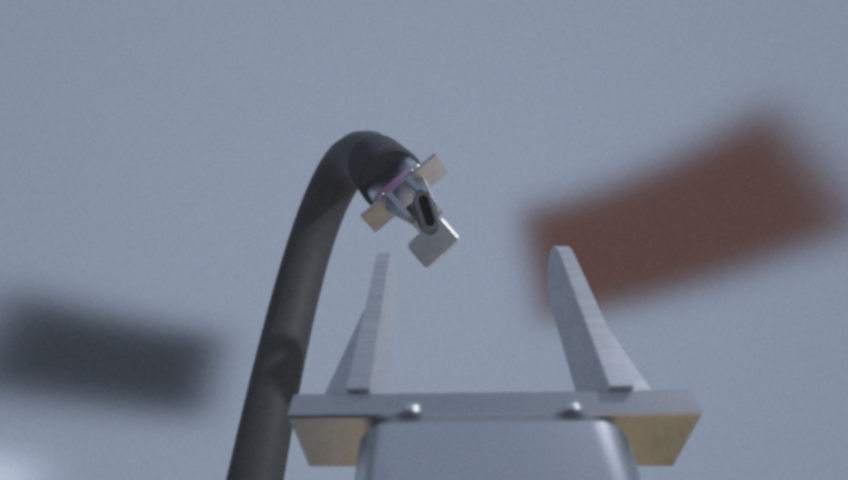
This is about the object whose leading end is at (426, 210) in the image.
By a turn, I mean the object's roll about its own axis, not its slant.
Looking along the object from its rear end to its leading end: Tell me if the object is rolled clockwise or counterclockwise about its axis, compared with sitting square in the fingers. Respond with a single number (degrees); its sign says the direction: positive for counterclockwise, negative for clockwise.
22
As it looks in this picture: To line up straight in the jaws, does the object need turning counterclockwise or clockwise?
counterclockwise
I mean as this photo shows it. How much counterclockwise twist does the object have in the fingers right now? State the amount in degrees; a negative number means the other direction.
-22
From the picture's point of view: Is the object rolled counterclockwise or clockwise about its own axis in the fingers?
clockwise
